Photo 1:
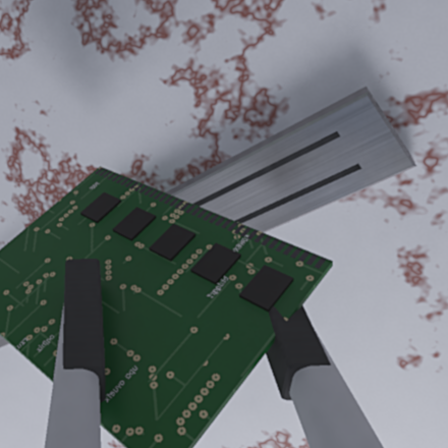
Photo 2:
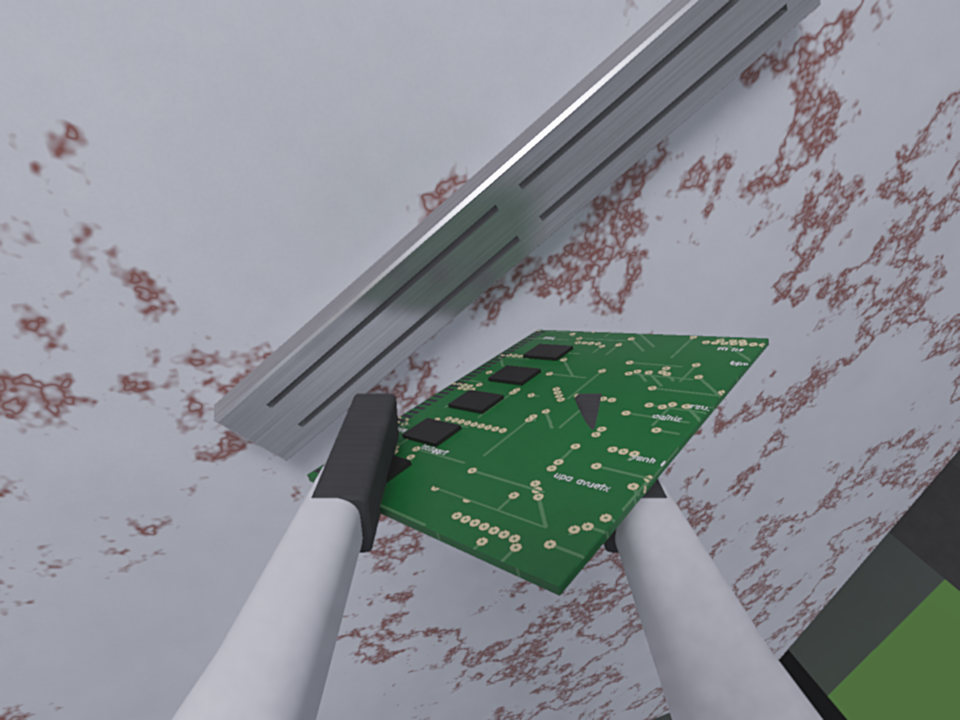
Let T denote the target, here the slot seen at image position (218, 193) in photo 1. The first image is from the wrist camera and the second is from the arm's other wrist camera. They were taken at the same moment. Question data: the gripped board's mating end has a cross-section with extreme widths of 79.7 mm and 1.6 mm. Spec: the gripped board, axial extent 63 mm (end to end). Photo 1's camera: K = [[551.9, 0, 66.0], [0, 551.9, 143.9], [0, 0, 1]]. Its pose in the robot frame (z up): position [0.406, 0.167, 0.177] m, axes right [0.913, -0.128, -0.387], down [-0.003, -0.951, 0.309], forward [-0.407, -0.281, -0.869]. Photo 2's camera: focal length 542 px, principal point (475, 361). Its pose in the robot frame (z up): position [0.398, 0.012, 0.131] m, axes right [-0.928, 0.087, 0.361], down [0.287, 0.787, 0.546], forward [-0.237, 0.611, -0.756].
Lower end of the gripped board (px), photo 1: (196, 206)
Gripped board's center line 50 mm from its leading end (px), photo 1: (74, 327)
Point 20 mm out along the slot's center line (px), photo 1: (208, 220)
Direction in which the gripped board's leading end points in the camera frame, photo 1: [0.71, -0.55, 0.44]
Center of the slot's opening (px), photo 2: (406, 334)
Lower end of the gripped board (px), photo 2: (443, 391)
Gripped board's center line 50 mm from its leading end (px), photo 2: (622, 421)
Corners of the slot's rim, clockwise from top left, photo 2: (301, 421), (512, 239), (516, 243), (306, 424)
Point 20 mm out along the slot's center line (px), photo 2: (427, 375)
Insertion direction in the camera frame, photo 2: [-0.36, -0.55, 0.76]
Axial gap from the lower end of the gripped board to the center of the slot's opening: 22 mm
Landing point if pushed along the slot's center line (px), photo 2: (419, 346)
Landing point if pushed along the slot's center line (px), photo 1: (208, 179)
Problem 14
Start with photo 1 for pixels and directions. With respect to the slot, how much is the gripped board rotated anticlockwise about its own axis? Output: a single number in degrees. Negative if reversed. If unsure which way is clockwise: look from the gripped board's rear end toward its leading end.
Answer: -32.1
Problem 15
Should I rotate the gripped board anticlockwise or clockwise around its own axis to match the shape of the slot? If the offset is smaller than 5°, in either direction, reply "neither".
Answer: Anticlockwise
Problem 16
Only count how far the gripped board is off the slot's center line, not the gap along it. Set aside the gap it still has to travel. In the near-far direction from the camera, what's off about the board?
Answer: It's too near the camera.
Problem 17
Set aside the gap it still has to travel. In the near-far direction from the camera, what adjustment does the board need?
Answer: Move it farther from the camera.
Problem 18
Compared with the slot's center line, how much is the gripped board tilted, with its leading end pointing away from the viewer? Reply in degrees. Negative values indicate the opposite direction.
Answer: -29.6
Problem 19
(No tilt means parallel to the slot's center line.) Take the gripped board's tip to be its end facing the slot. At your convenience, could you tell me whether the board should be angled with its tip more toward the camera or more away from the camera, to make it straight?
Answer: Away
